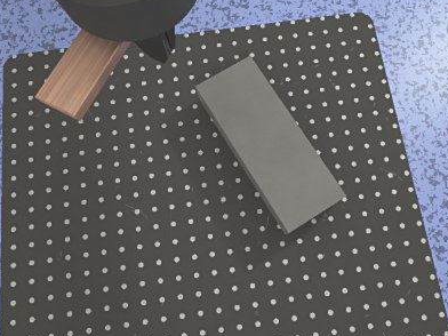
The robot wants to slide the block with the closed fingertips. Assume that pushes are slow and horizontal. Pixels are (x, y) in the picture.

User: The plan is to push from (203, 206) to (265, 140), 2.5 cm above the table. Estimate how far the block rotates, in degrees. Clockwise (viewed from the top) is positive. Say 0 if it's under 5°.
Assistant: 0
